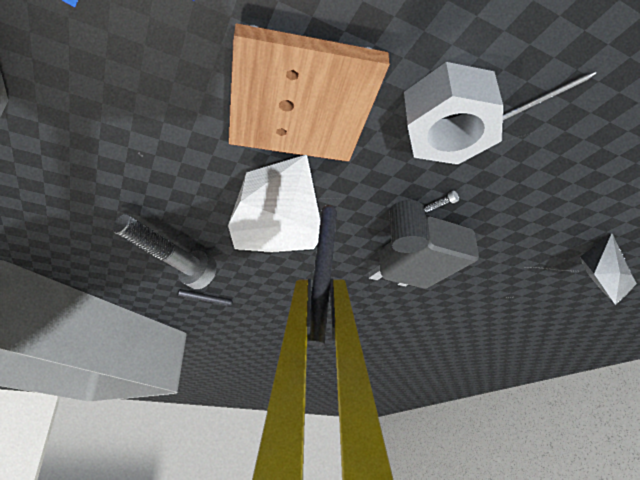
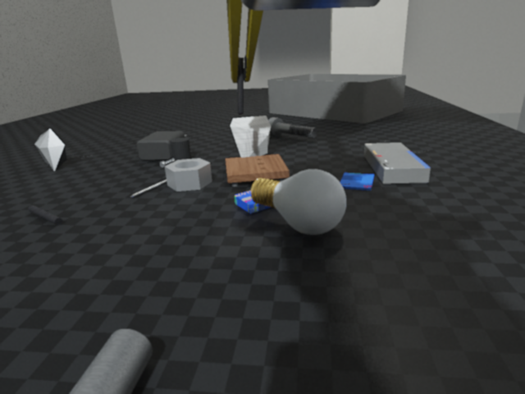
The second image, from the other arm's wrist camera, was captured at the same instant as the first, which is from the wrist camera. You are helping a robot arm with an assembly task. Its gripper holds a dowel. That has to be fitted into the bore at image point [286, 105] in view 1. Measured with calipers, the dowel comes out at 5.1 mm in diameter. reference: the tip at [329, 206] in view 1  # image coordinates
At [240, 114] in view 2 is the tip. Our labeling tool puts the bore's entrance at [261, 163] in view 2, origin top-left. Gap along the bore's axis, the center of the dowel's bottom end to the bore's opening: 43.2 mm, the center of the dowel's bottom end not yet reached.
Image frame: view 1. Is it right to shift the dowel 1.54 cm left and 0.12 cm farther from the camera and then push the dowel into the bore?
Not yet. Swing the dowel's rear end 5° right and 2° closer to the camera, pivoting on its tip. Then make that move, and push it straight in.

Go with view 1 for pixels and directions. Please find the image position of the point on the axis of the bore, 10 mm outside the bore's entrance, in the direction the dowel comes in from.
[285, 126]

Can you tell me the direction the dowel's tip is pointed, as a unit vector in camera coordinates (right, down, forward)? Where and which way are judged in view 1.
[0.10, -0.89, 0.45]

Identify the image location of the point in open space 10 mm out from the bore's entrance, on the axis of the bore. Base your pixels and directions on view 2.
[260, 152]

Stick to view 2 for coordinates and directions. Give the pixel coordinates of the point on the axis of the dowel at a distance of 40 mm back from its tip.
[240, 61]

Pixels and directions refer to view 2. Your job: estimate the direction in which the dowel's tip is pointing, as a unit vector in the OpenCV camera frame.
[-0.02, 0.95, 0.32]

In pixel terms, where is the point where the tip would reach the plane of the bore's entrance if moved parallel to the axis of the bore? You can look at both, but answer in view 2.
[244, 166]

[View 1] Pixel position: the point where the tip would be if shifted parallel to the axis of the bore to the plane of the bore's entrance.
[329, 105]

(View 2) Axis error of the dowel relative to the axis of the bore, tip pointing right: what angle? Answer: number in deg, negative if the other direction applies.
-4

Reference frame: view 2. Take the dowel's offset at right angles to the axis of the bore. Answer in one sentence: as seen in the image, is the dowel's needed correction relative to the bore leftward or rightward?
Its needed correction is rightward.

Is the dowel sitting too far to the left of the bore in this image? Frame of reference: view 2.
Yes

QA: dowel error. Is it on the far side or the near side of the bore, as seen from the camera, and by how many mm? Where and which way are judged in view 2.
Near side, 4.8 mm
